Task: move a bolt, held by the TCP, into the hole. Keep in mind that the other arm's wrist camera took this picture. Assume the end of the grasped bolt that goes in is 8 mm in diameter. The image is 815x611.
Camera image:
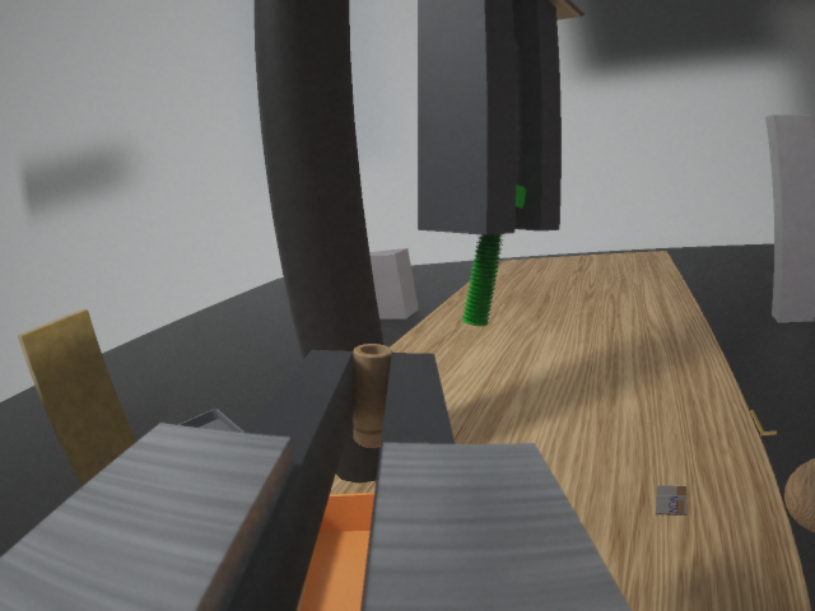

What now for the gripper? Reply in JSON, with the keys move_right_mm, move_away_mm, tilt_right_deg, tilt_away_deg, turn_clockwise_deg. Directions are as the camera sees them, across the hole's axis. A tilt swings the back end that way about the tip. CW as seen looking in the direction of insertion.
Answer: {"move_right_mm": -30.1, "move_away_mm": 5.3, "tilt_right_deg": -6, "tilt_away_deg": 0, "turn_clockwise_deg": 0}
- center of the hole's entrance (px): [373, 349]
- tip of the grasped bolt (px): [474, 322]
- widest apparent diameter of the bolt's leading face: 26 px
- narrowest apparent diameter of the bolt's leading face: 6 px
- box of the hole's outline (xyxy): [360, 345, 386, 354]
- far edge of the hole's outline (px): [374, 345]
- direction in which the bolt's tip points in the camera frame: [-0.15, 0.96, 0.23]
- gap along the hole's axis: 12 mm
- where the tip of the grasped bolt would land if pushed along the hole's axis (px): [470, 361]
